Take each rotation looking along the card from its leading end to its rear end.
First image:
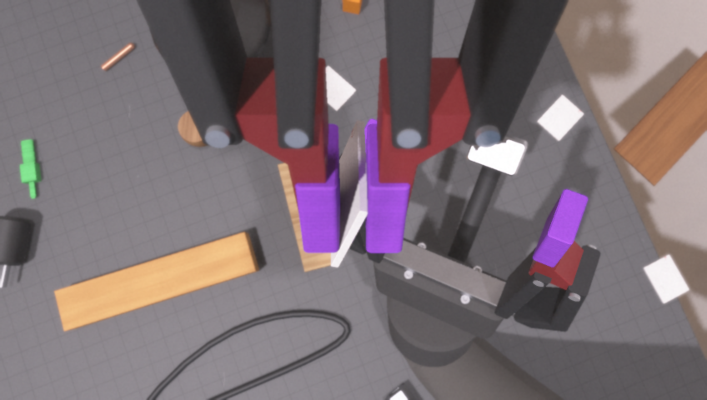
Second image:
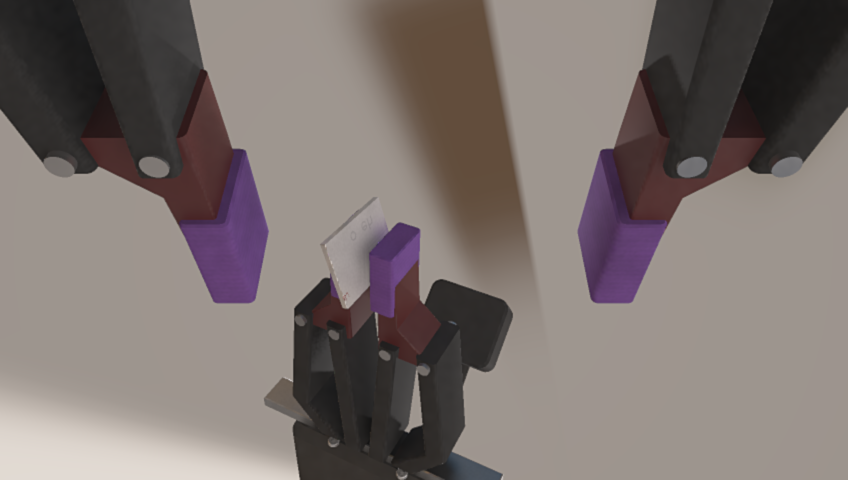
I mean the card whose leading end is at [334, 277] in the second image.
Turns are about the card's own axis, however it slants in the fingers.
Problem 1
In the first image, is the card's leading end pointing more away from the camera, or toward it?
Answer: Away
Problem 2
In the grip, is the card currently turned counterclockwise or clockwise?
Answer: Counterclockwise
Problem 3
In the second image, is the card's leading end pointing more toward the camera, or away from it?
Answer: Toward
